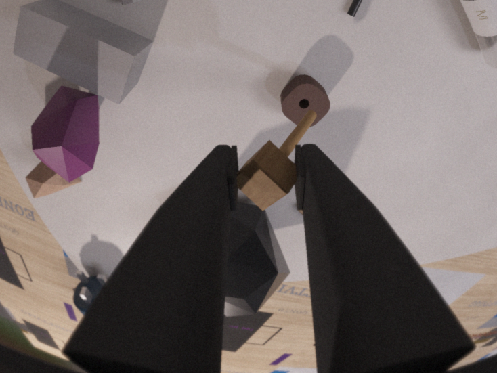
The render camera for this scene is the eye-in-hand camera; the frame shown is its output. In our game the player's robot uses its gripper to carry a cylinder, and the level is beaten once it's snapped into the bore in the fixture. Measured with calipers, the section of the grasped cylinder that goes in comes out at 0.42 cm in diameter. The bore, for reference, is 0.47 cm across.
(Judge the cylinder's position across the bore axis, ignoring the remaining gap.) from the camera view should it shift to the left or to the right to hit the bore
to the left

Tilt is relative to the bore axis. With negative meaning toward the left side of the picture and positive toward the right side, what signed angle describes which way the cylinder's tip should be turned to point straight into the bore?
-25.9°

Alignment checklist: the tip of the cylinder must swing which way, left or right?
left
